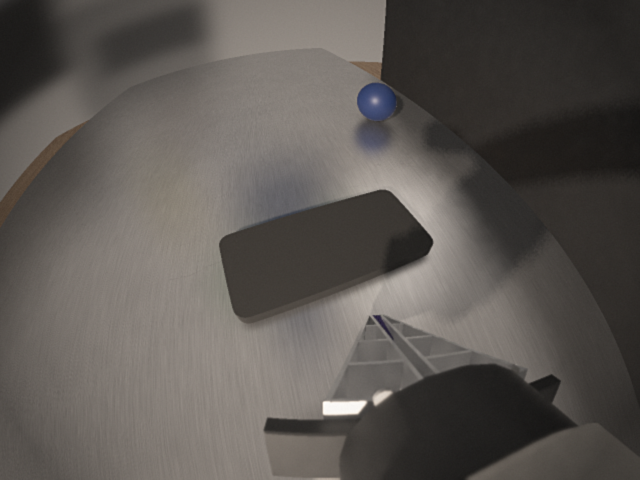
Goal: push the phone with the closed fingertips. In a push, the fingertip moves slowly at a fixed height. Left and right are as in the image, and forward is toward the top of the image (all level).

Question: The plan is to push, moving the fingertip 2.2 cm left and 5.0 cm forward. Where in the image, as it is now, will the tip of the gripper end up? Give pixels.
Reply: (334, 253)

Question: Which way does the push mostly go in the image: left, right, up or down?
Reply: up

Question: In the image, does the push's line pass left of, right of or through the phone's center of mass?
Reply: Through it

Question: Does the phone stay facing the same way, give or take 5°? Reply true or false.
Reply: true

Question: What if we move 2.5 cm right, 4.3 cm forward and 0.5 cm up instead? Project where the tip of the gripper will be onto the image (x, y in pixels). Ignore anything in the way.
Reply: (405, 256)

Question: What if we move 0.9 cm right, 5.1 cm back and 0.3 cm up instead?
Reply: (402, 408)

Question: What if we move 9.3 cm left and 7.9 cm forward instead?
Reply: (241, 223)
